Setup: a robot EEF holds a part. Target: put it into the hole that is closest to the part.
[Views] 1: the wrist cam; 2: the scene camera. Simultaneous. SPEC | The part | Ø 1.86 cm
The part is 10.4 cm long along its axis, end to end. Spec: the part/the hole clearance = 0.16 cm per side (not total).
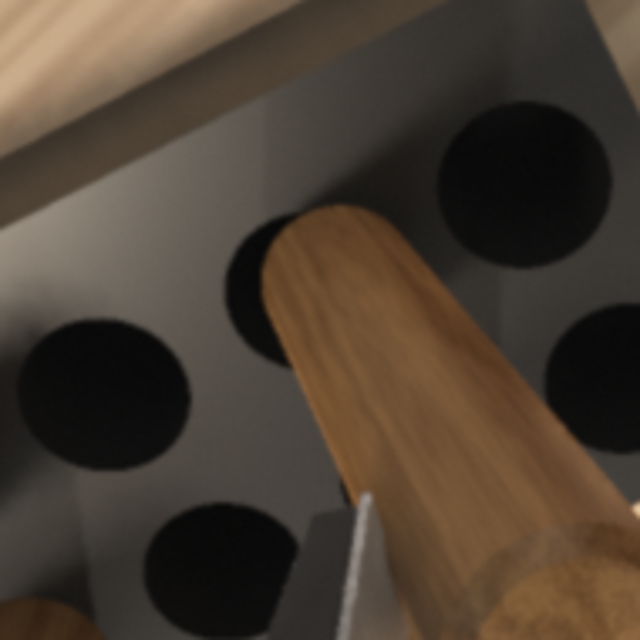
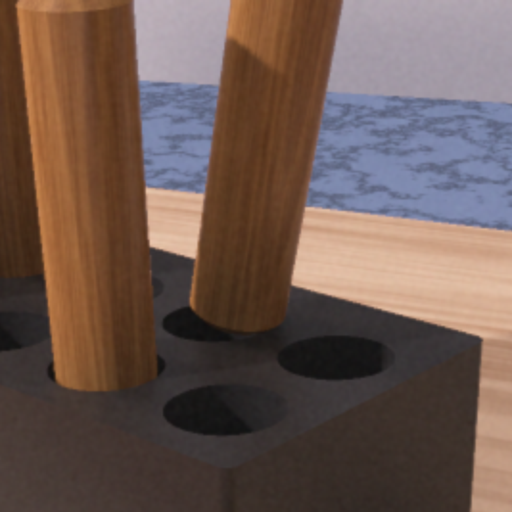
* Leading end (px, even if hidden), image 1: (336, 276)
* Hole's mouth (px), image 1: (311, 293)
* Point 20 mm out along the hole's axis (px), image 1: (305, 359)
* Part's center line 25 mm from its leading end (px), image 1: (371, 332)
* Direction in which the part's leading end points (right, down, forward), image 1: [-0.26, -0.27, 0.93]
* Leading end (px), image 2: (236, 315)
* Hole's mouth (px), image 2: (217, 321)
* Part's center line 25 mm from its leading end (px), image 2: (256, 190)
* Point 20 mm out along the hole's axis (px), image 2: (213, 217)
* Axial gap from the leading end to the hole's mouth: 2 mm
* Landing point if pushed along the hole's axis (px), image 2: (236, 324)
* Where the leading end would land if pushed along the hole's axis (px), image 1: (336, 271)
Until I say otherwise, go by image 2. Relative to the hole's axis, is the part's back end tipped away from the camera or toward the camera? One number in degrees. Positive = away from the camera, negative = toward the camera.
-8
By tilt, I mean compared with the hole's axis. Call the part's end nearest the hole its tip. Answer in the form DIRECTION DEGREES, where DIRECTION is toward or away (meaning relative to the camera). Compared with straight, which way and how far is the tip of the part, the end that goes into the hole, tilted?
away 8
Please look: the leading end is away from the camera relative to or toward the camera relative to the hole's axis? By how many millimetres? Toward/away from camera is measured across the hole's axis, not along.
2 mm toward
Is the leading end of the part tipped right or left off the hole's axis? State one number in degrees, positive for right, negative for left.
-10
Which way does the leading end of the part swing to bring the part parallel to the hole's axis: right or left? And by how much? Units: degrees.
10° right
